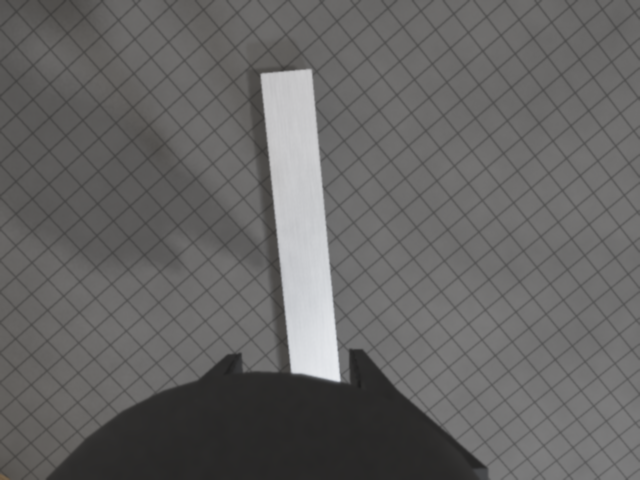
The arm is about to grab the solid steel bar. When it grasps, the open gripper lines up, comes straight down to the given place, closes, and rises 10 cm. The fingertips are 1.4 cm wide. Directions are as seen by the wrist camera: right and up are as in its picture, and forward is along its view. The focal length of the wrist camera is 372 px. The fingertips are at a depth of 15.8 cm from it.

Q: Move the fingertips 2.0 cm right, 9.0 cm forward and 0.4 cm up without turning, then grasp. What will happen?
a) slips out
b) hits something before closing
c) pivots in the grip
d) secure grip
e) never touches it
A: b

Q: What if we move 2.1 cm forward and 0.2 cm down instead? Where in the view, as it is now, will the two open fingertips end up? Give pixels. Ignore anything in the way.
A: (251, 356) and (345, 352)

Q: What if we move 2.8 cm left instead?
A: (175, 368) and (282, 364)

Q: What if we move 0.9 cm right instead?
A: (264, 368) and (370, 364)

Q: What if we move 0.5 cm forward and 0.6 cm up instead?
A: (245, 349) and (348, 346)
